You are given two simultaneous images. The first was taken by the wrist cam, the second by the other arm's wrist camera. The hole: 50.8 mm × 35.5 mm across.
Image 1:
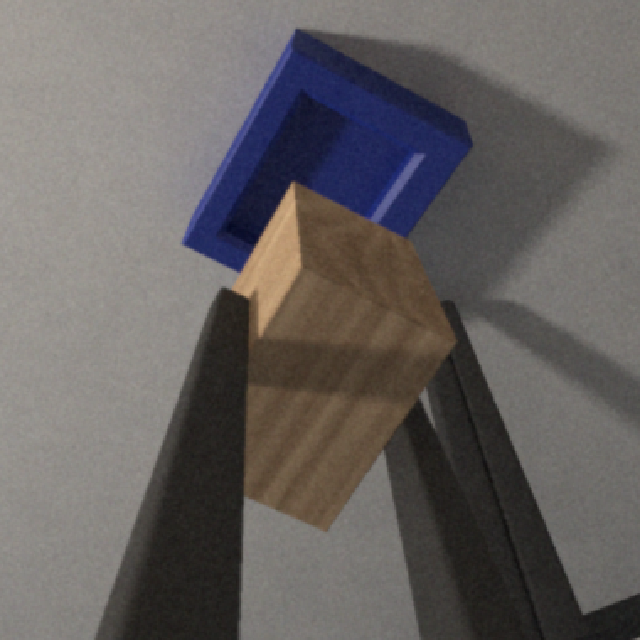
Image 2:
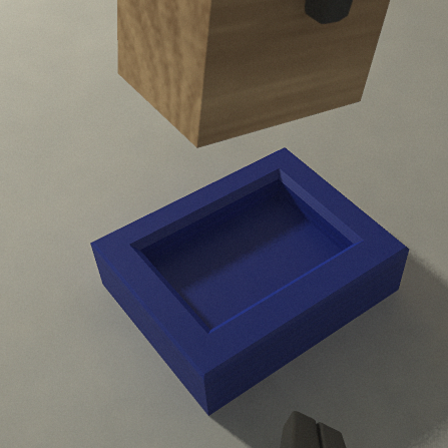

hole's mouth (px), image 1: [315, 197]
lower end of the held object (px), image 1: [303, 292]
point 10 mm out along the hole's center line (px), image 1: [314, 213]
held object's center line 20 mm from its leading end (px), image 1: [307, 334]
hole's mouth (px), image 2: [247, 242]
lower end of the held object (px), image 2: [243, 89]
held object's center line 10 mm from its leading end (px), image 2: [249, 46]
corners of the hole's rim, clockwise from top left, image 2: [138, 245], [278, 174], [354, 239], [210, 325]
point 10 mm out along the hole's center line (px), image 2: [247, 217]
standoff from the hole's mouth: 50 mm
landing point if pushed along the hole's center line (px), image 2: [246, 240]
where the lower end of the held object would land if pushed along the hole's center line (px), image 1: [314, 196]
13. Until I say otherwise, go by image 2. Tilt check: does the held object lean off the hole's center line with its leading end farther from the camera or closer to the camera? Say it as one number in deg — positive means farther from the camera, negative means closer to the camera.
-5
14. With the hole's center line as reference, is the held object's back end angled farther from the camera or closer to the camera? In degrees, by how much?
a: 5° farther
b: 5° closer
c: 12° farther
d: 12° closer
a
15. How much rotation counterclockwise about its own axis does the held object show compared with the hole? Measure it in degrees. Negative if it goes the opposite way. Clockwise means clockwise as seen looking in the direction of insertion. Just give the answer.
0
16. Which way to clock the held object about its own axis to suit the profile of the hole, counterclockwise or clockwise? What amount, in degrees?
0°
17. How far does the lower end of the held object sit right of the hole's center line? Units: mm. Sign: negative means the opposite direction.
0
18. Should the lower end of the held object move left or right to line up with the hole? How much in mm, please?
0 mm
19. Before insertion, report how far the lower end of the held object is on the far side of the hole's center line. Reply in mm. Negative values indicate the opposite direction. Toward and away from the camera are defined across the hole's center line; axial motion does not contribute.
1
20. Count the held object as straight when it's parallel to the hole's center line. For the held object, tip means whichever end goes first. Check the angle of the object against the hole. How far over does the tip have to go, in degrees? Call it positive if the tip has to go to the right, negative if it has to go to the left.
+9°
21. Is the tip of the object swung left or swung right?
It's swung left.
